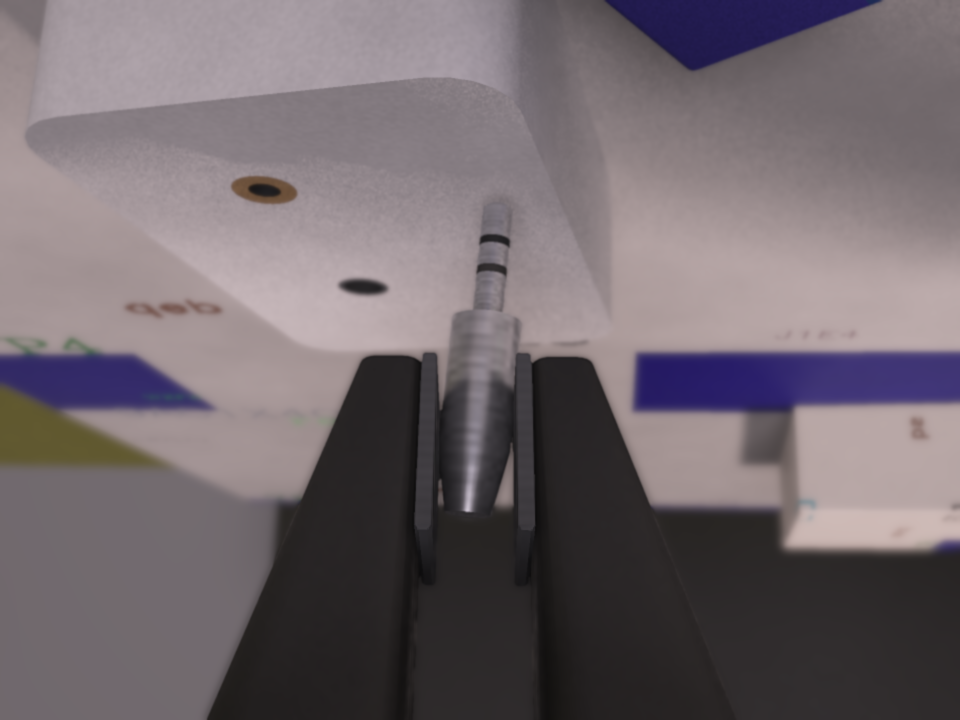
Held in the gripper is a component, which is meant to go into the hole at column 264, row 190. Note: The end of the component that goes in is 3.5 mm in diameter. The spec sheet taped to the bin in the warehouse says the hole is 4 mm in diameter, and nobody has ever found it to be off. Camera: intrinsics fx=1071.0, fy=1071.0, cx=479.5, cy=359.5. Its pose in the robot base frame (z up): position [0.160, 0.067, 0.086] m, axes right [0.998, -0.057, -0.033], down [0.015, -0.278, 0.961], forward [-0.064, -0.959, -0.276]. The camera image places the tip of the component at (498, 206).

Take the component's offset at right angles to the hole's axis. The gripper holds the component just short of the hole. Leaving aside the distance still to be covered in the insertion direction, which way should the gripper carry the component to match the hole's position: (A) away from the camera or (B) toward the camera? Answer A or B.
A

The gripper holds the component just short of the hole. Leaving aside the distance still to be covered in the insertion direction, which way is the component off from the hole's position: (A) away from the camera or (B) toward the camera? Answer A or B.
B

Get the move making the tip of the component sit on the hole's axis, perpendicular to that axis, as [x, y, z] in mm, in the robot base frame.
[-28.7, -4.0, 0.0]

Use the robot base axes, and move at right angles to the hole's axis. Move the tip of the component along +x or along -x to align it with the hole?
-x

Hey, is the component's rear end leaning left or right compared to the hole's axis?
Left

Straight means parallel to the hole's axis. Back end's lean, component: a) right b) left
b

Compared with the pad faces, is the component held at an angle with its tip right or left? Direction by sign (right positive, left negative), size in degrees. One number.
5.0

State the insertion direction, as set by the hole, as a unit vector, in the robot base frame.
[0.00, 0.00, -1.00]

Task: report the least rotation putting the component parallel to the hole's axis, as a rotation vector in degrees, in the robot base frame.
[0, 4, 0]
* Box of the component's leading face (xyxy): [487, 201, 508, 210]
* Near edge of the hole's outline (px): (263, 183)
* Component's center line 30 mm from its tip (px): (472, 461)
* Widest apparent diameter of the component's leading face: 21 px
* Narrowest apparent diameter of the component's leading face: 9 px
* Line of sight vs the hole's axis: 65.9°
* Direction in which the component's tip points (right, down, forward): [0.10, -0.96, 0.27]
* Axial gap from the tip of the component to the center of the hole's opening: 3.7 mm
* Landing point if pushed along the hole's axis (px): (499, 176)
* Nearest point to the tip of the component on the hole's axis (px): (261, 218)
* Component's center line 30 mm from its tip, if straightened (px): (490, 462)
